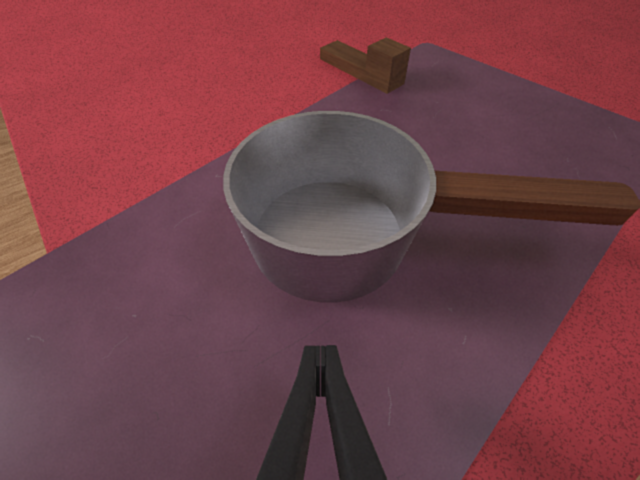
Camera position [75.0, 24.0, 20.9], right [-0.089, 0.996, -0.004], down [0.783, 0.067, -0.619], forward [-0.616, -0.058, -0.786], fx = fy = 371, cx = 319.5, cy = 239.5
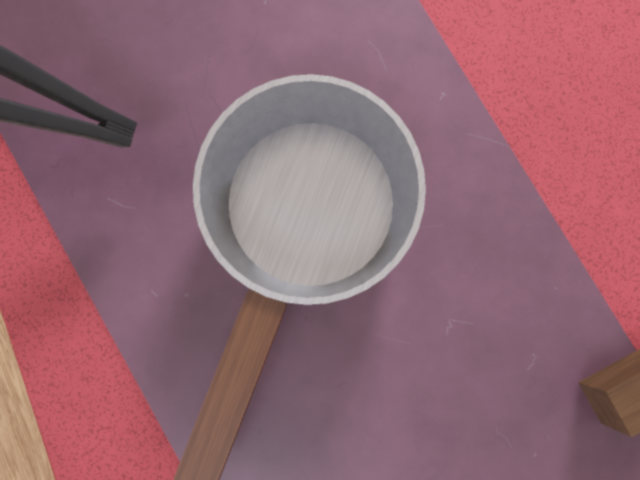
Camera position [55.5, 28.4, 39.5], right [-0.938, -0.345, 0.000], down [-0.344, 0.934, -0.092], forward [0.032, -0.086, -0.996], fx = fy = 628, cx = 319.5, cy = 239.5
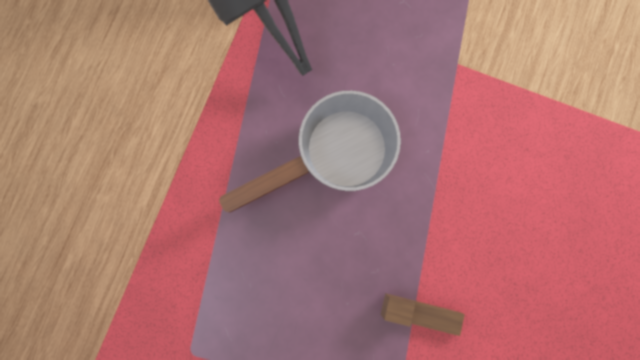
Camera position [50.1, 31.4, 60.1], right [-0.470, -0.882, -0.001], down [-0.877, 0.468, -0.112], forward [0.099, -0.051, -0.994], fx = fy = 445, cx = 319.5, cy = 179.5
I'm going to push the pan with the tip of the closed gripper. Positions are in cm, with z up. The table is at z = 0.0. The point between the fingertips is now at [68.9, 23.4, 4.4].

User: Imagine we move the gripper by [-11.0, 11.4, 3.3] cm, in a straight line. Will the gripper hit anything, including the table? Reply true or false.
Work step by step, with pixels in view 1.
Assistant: Path of the gripper's tip: [320, 360] to [545, 158]
Height above the table: 4.4 cm to 7.7 cm
Nothing is in the way.
Answer: false

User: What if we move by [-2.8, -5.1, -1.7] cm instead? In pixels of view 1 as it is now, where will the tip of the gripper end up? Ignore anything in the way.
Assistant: [232, 313]

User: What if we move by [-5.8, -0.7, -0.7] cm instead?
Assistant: [317, 263]

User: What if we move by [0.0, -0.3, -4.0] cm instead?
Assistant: [314, 386]

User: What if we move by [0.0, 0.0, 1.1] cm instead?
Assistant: [320, 350]
